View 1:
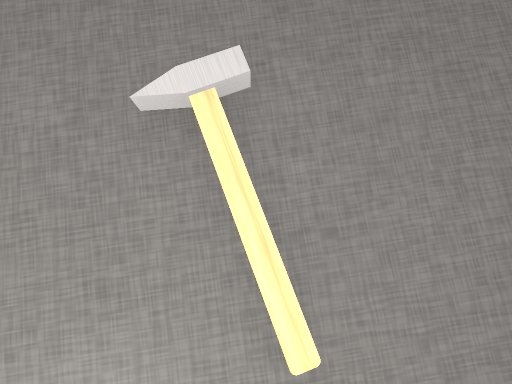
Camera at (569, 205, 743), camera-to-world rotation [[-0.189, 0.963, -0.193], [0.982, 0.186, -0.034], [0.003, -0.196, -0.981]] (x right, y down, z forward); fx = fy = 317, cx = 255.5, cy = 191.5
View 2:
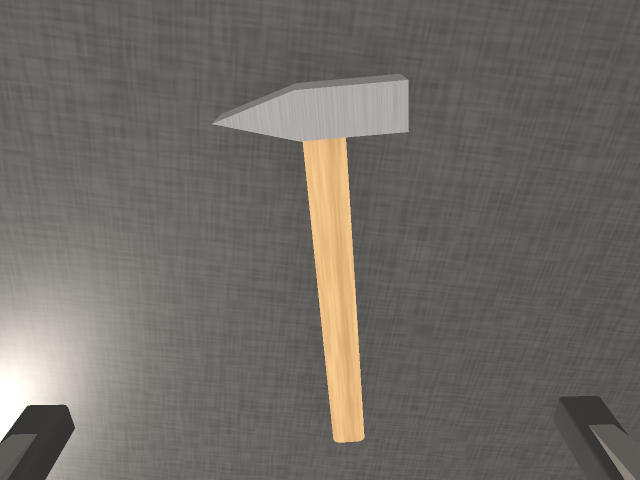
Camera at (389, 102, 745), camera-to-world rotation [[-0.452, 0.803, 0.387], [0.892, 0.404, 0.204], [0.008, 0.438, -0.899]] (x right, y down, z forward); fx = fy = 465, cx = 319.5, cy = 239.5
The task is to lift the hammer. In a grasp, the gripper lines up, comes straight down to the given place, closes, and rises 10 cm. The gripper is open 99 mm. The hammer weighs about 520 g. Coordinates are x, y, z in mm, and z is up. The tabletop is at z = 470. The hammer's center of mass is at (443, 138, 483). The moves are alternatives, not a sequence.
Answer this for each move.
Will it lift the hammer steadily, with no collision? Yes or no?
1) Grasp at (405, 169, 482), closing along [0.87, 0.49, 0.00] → No
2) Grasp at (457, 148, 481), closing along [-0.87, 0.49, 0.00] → No
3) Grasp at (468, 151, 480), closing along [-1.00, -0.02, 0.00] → No
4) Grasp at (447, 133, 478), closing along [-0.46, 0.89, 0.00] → Yes
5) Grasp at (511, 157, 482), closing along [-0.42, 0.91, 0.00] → No
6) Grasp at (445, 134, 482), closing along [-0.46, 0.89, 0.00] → Yes
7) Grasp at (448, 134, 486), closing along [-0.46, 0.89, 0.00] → Yes
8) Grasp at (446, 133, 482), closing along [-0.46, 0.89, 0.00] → Yes
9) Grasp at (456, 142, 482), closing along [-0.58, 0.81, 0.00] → Yes
